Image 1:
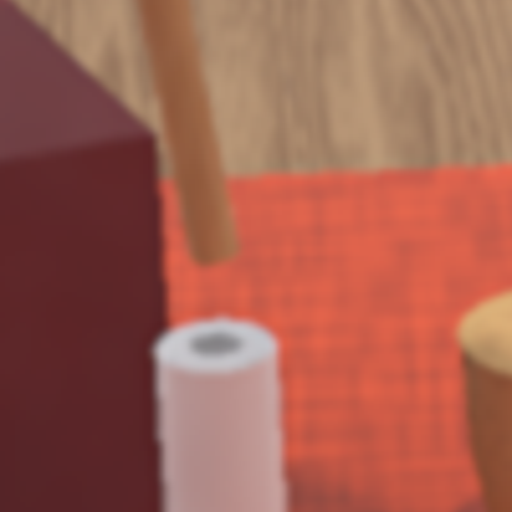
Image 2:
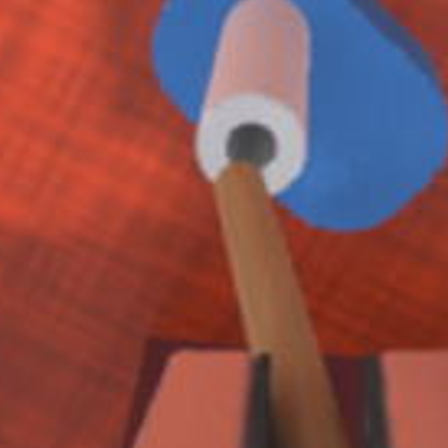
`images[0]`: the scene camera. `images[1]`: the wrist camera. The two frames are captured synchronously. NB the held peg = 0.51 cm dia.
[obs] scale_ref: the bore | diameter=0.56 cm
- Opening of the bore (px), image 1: [216, 343]
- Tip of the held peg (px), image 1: [214, 253]
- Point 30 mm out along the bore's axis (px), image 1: [199, 56]
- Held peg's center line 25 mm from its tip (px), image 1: [167, 22]
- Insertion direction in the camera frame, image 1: [0.05, 0.96, 0.27]
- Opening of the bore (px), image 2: [251, 147]
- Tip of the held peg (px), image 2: [239, 185]
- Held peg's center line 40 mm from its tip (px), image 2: [290, 373]
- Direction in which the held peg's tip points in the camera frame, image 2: [-0.14, -0.26, 0.96]
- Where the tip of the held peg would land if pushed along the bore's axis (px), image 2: [244, 155]
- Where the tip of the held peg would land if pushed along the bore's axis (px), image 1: [219, 338]
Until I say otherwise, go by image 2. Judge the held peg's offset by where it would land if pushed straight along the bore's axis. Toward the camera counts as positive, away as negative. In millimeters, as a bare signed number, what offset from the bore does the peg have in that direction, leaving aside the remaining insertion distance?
-1.0
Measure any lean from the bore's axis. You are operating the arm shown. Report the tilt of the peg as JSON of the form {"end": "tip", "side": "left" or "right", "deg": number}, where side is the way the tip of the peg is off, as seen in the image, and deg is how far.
{"end": "tip", "side": "left", "deg": 8}
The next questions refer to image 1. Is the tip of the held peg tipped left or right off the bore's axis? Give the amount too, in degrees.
Right, 8°
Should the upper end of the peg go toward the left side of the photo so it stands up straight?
No
